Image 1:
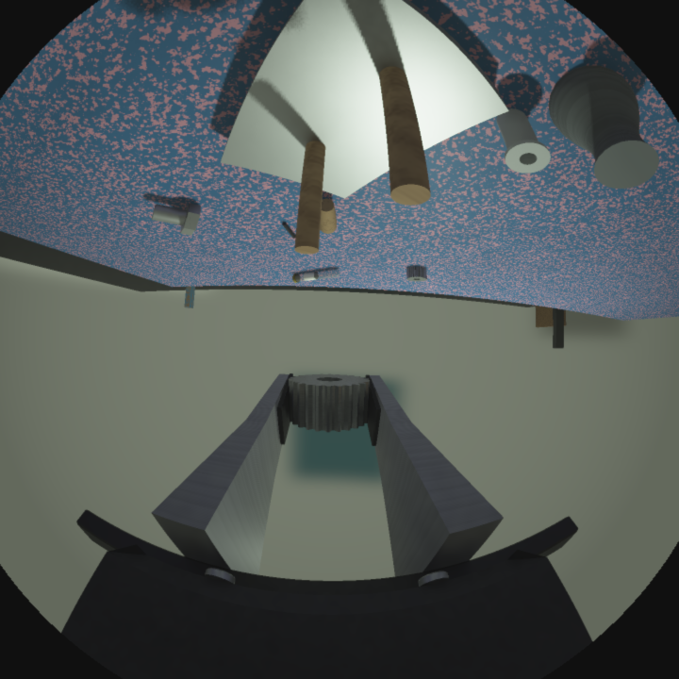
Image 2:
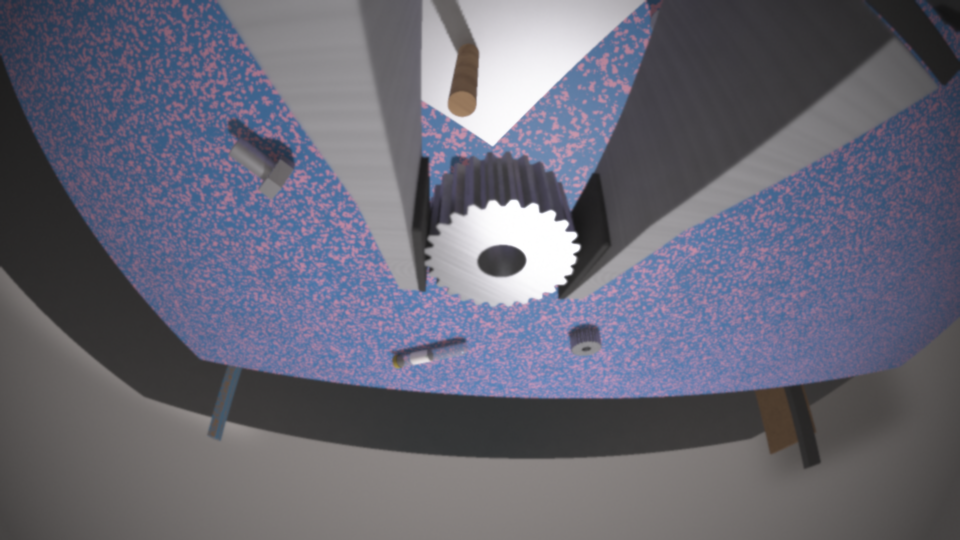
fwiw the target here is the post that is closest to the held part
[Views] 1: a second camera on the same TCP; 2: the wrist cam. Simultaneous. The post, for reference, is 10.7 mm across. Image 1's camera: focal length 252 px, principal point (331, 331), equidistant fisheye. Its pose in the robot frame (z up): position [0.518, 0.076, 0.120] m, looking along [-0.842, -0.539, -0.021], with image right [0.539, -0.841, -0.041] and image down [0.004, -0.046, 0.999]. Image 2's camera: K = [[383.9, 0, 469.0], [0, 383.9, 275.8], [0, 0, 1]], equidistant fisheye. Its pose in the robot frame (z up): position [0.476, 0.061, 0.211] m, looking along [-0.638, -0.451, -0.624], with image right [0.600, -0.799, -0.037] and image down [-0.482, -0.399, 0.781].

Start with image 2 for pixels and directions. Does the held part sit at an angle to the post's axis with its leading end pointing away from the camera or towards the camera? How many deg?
away, 1.0°
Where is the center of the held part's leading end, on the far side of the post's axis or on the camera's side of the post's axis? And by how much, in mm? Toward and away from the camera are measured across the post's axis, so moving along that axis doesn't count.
far side, 1.7 mm
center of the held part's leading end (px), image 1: (329, 379)
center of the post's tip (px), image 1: (306, 250)
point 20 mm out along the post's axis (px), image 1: (303, 294)
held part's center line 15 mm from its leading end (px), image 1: (328, 412)
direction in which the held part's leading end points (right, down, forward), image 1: [0.02, -1.00, 0.04]
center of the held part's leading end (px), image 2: (498, 209)
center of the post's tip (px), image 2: (462, 104)
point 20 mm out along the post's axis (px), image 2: (458, 131)
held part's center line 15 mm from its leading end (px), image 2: (501, 252)
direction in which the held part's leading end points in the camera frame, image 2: [0.01, -0.77, 0.64]
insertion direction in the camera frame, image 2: [0.04, -0.78, 0.62]
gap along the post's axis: 55.8 mm
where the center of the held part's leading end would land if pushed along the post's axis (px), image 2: (495, 110)
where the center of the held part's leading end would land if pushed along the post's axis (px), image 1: (334, 251)
